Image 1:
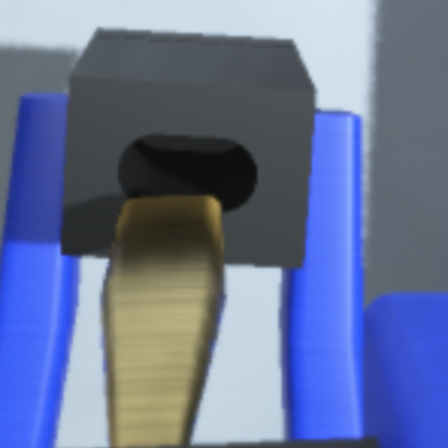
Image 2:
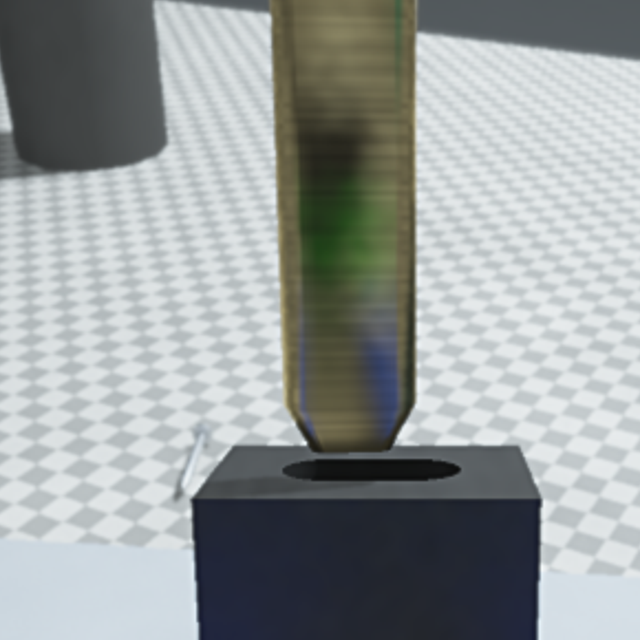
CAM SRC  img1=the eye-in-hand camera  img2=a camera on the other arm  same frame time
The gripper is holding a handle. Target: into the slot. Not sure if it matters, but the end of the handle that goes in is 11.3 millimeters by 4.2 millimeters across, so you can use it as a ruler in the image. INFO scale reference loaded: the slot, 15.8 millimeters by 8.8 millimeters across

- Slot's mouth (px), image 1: (187, 173)
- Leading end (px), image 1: (171, 206)
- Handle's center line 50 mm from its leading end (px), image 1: (157, 354)
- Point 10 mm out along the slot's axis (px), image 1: (186, 193)
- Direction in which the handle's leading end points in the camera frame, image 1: [-0.01, -0.14, 0.99]
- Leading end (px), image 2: (351, 449)
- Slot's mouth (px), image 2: (371, 469)
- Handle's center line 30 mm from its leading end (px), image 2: (344, 72)
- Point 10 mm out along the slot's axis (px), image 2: (370, 356)
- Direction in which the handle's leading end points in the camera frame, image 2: [0.00, 0.97, 0.26]
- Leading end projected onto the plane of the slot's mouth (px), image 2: (351, 478)
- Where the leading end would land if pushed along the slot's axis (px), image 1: (171, 201)

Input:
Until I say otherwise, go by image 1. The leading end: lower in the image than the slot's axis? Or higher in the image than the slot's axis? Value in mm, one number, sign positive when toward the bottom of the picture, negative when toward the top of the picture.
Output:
3.2

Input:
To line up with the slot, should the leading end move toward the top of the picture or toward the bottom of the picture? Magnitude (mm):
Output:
Up, 3.2 mm

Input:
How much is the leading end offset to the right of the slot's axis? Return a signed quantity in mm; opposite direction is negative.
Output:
-1.8

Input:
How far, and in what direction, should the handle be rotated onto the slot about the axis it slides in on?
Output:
6 degrees clockwise

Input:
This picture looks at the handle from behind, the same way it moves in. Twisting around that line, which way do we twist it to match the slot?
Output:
Clockwise.

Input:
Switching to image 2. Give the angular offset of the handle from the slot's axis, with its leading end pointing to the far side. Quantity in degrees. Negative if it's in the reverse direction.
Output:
0
